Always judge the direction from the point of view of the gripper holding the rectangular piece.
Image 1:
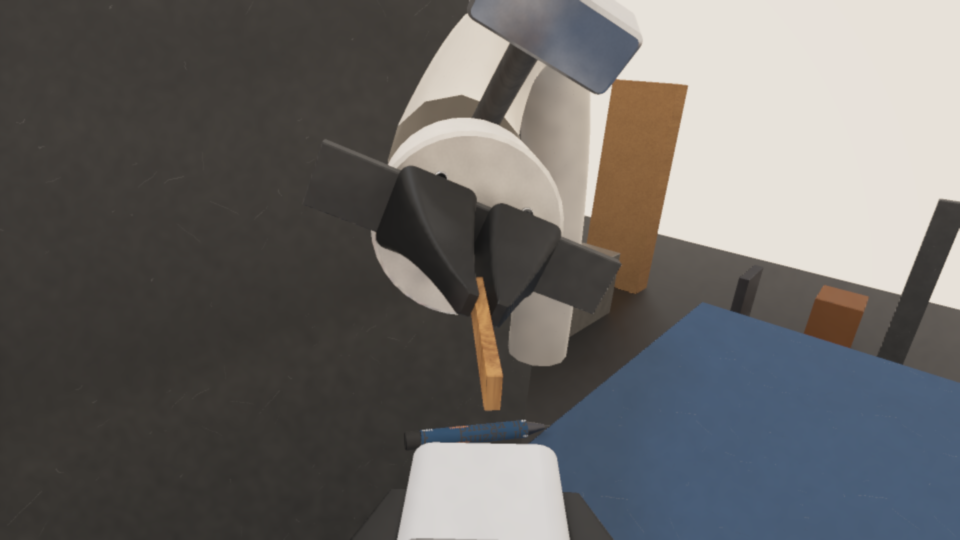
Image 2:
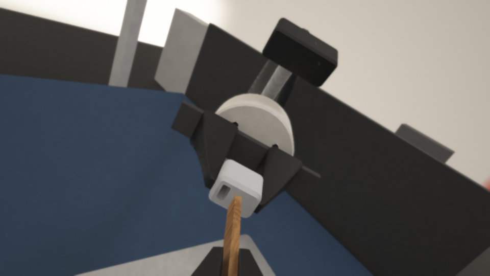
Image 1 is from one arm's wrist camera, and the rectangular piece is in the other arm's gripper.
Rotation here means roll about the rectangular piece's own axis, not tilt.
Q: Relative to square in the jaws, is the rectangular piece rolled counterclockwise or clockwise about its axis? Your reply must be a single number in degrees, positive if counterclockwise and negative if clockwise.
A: -21
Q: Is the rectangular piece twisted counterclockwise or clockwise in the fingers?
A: Clockwise
